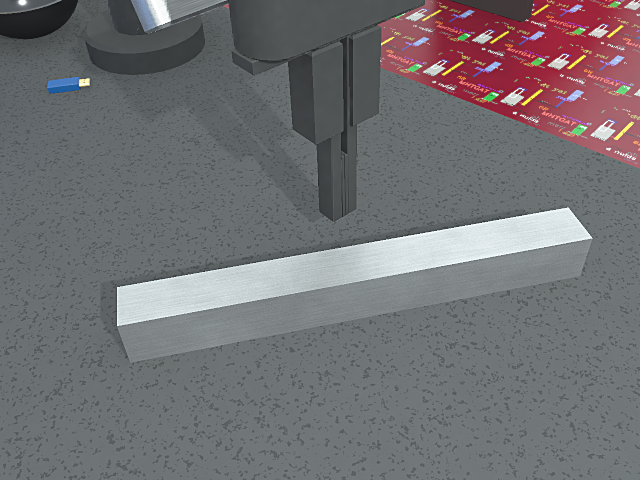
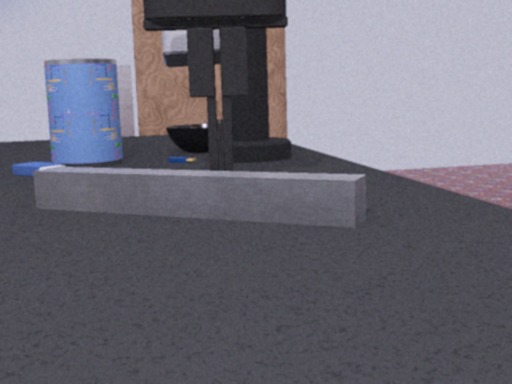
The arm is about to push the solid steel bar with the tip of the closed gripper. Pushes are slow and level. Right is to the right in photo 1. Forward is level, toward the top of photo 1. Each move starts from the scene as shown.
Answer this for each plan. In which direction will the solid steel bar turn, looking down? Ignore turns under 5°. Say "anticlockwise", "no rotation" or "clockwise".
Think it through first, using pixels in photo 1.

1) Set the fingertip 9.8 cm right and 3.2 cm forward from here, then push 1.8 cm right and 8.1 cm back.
Center of mass: [359, 281]
Path: [516, 168] to [595, 273]
Looking along the push, its line passes 10.4 cm left of the center of mass.
Pushing on the left turns it clockwise.
Answer: clockwise

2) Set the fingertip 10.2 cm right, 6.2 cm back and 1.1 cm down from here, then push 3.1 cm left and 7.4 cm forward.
Center of mass: [359, 281]
Path: [566, 312] to [470, 208]
Looking along the push, its line passes 8.0 cm right of the center of mass.
Pushing on the right turns it counterclockwise.
Answer: anticlockwise

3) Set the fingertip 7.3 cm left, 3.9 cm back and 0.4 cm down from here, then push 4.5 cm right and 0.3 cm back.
Center of mass: [359, 281]
Path: [187, 273] to [282, 276]
Looking along the push, its line passes 0.1 cm left of the center of mass.
That leaves almost no lever to turn it.
Answer: no rotation

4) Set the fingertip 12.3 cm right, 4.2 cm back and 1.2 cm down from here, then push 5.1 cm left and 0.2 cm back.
Center of mass: [359, 281]
Path: [598, 279] to [491, 284]
Looking along the push, its line passes 0.1 cm right of the center of mass.
That leaves almost no lever to turn it.
Answer: no rotation

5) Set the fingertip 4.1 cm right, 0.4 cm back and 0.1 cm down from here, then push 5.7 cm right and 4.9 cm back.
Center of mass: [359, 281]
Path: [418, 215] to [555, 282]
Looking along the push, its line passes 5.3 cm left of the center of mass.
Pushing on the left turns it clockwise.
Answer: clockwise
